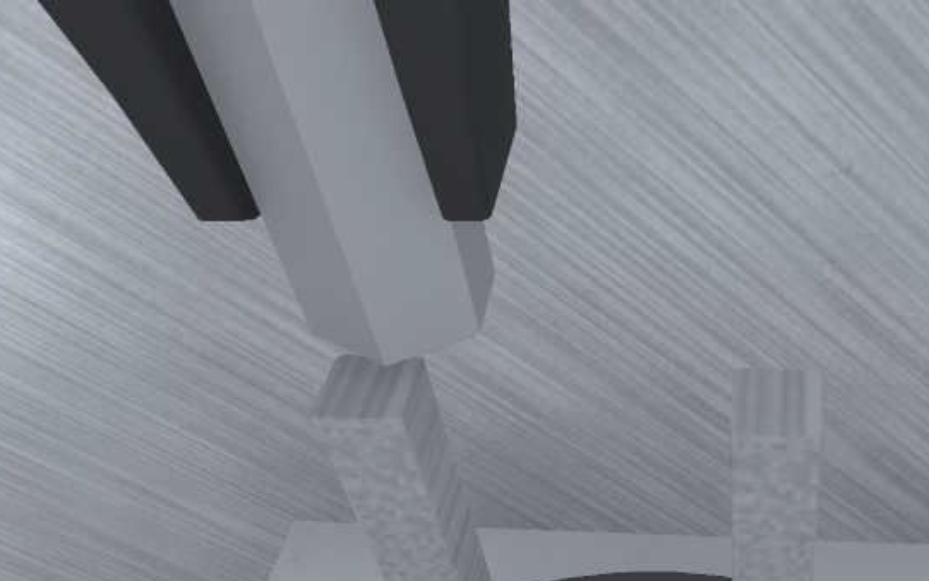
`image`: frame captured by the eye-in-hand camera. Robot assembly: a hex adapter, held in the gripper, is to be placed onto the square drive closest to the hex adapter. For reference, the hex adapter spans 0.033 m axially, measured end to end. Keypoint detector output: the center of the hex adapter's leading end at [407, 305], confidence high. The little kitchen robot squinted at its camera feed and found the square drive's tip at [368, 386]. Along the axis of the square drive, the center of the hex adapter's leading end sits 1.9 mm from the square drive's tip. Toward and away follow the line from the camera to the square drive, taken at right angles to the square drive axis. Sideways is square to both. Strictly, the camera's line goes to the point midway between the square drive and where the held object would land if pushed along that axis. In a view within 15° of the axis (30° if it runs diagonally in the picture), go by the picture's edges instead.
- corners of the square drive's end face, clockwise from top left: [337, 354], [425, 357], [401, 419], [308, 416]
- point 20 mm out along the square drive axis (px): [266, 110]
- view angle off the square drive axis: 51°
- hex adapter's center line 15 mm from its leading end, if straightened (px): [346, 106]
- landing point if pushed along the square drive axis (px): [413, 326]

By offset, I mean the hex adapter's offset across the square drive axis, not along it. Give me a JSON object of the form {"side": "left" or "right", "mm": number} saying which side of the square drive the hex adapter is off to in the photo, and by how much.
{"side": "right", "mm": 4.3}

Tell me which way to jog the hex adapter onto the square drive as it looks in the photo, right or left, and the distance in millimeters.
Left, 4.3 millimeters

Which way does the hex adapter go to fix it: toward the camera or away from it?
Toward the camera, 5.2 mm.

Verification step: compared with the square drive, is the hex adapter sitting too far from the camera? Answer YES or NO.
YES

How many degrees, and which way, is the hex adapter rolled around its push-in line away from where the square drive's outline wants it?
3° counterclockwise.

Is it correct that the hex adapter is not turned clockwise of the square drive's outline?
Yes

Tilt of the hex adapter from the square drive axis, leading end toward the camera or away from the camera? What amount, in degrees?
away, 1°
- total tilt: 1°
